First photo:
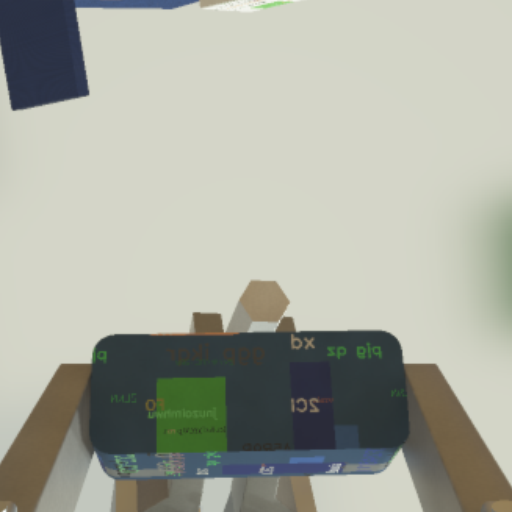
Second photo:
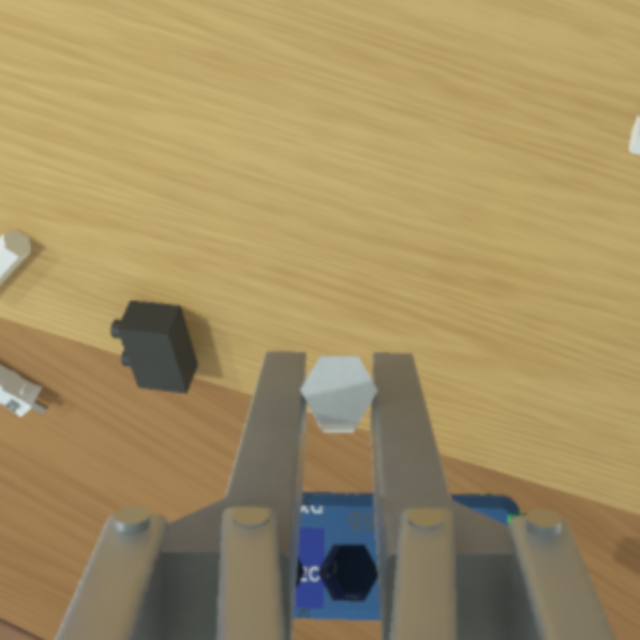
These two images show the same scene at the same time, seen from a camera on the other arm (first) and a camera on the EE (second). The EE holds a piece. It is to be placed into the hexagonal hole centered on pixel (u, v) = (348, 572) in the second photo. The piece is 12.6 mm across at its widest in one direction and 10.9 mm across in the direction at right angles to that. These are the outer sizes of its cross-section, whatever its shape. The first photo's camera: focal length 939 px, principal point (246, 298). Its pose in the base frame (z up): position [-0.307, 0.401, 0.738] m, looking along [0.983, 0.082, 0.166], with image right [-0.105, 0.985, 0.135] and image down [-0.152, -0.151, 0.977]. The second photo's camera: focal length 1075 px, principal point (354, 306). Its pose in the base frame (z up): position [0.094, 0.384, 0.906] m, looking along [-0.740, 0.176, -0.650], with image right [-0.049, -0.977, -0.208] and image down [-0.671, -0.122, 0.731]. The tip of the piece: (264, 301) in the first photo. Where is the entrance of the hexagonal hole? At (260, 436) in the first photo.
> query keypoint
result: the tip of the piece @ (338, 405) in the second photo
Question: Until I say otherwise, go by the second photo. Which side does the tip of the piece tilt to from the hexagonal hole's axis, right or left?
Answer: Left
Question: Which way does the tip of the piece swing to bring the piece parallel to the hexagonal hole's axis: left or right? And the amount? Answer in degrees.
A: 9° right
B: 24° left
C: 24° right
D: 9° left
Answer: A
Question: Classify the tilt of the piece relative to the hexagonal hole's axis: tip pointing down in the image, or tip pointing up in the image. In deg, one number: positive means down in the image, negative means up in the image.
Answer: 0
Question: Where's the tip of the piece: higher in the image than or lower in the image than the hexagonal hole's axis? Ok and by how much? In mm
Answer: Higher, 34.0 mm
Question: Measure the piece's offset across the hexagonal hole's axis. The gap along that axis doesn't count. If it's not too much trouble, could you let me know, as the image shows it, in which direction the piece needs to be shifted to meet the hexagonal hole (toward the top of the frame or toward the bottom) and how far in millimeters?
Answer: Toward the bottom of the frame, 34.0 mm
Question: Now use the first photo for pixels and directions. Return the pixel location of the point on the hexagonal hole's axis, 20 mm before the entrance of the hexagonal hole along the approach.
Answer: (256, 460)
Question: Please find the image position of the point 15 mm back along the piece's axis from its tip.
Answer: (252, 325)
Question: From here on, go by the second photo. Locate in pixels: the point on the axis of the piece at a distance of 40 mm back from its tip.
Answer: (338, 393)
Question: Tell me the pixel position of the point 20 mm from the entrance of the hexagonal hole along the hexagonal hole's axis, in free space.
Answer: (333, 582)
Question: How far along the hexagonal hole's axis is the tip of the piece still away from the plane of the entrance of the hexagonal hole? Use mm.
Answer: 1.1 mm
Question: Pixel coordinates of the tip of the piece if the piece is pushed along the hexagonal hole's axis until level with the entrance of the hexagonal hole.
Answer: (339, 406)
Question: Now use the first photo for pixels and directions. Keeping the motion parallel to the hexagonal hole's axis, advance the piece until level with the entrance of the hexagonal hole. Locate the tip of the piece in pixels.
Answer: (265, 299)
